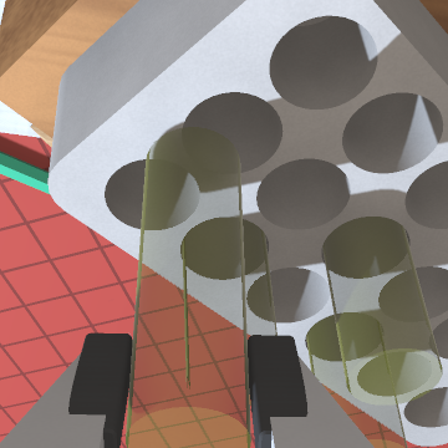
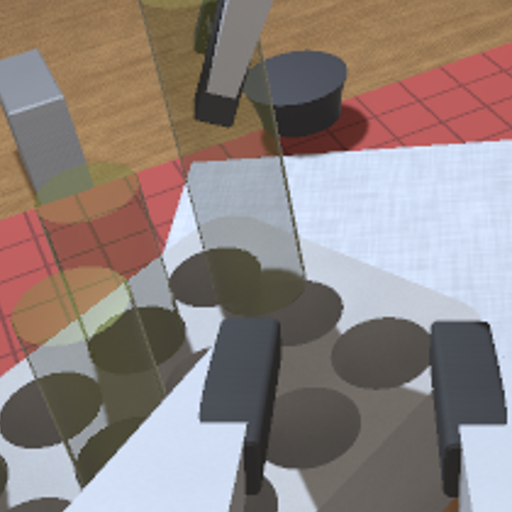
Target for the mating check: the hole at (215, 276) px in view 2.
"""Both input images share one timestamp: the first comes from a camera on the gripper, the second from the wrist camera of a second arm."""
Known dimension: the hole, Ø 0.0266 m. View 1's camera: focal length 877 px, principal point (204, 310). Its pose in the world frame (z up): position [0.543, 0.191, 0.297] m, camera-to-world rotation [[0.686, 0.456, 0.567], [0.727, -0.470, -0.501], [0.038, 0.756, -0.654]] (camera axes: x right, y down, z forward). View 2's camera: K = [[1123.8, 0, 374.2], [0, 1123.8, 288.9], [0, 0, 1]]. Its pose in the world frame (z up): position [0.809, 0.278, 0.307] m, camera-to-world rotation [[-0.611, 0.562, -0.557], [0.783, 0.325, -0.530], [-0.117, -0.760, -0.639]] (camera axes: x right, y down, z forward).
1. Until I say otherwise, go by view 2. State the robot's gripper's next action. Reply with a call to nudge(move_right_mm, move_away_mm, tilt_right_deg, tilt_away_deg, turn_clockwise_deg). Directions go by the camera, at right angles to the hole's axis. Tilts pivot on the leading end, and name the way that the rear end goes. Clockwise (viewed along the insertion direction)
nudge(-11.6, 12.7, -1, -2, 0)
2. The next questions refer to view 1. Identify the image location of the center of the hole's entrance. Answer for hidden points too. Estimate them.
(152, 196)
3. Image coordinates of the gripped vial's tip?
(193, 163)
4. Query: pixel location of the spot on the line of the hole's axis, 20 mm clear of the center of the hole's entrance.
(152, 246)
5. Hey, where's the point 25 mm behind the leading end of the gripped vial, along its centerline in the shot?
(192, 227)
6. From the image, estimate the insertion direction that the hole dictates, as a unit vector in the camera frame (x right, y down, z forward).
[-0.04, -0.76, 0.65]
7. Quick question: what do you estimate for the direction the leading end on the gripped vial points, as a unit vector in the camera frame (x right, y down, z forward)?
[0.00, -0.75, 0.66]
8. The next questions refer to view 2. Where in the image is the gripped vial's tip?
(261, 289)
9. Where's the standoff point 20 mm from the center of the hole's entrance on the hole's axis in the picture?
(199, 220)
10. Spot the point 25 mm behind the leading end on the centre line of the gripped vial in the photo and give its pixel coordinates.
(244, 213)
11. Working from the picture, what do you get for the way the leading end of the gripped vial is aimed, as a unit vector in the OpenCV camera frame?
[0.12, 0.79, 0.61]
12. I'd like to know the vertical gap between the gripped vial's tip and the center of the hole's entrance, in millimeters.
2
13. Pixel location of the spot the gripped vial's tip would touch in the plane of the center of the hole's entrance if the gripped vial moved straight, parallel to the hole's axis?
(262, 293)
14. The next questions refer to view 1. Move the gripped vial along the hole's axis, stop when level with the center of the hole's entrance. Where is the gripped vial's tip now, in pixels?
(193, 159)
